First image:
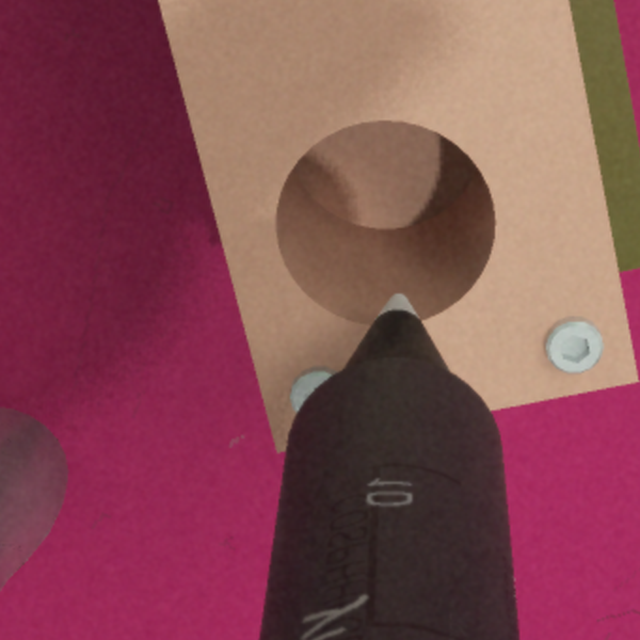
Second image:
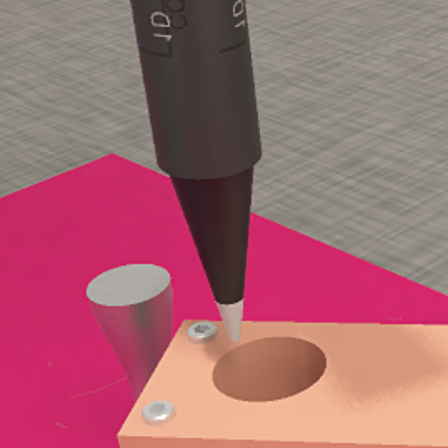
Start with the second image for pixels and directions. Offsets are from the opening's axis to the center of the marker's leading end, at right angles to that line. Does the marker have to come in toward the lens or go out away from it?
in
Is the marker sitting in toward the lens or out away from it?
out
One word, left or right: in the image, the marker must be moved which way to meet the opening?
right
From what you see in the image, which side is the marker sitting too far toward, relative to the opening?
The left
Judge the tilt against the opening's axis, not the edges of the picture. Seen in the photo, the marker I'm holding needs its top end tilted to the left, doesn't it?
Yes
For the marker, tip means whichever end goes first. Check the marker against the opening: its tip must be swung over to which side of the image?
Right
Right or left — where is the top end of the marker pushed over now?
It is pushed over to the right.
